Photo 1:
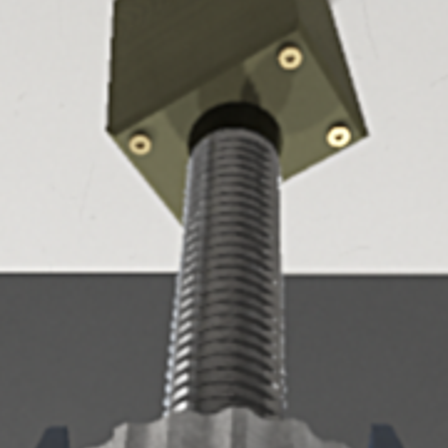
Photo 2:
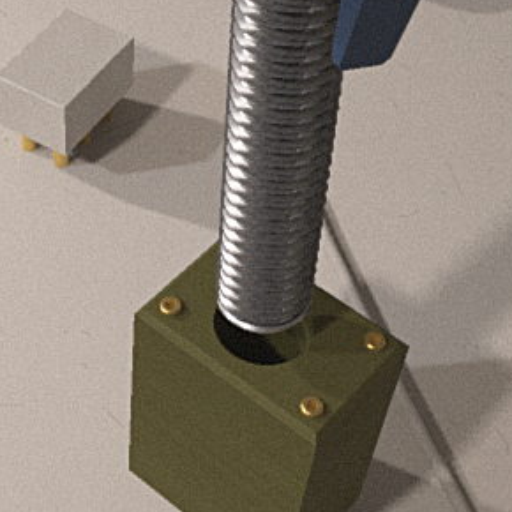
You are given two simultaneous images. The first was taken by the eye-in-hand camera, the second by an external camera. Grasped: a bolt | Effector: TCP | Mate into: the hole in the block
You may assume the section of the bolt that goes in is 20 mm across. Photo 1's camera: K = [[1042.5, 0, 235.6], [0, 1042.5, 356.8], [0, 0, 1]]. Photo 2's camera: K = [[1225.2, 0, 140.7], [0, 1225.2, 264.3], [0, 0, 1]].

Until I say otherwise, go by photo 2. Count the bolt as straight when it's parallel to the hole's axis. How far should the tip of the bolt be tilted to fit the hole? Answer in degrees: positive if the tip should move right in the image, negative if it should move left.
-2.7°
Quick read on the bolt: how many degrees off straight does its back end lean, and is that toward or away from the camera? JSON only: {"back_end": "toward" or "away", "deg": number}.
{"back_end": "away", "deg": 4.0}
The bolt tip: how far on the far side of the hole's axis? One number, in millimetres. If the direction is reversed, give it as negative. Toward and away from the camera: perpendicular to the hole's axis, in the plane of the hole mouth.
0
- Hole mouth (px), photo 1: (235, 144)
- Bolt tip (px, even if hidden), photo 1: (234, 167)
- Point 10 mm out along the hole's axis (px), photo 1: (238, 169)
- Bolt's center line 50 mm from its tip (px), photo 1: (228, 322)
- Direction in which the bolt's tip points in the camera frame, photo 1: [0.02, -0.69, 0.73]
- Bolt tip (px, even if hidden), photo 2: (263, 299)
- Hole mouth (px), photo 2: (263, 324)
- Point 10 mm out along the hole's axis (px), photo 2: (268, 294)
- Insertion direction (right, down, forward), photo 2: [-0.03, 0.63, 0.77]
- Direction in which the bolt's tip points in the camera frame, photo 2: [0.01, 0.69, 0.72]
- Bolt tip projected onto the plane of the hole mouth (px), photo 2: (259, 322)
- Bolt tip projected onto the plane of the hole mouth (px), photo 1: (232, 146)
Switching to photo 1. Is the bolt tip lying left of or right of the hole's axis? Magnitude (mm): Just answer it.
Left, 1 mm
